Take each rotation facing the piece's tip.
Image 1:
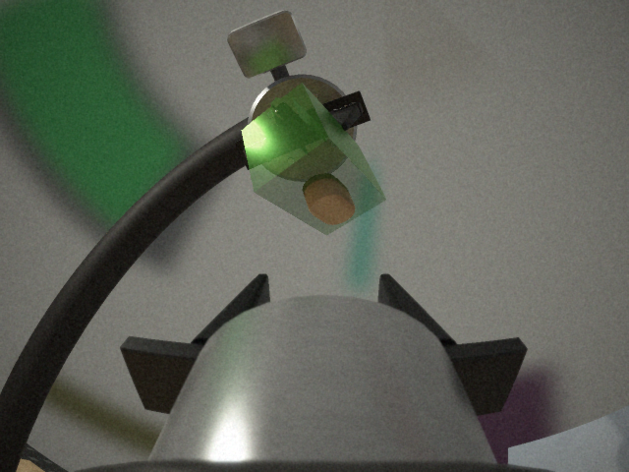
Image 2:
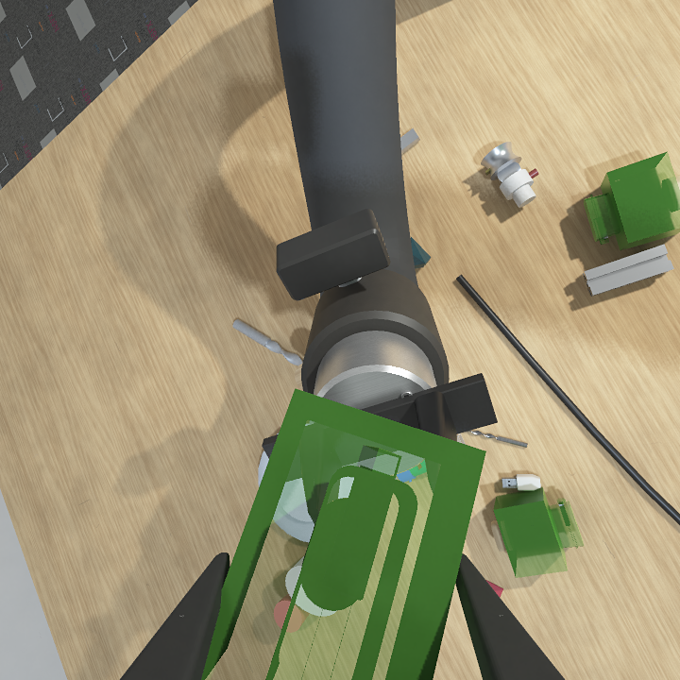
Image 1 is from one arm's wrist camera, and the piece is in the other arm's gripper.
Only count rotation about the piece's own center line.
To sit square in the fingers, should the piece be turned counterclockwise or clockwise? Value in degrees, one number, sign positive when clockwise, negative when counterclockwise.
18
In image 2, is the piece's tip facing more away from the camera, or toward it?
Away
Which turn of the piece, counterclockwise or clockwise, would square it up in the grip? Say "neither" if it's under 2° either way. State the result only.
Clockwise
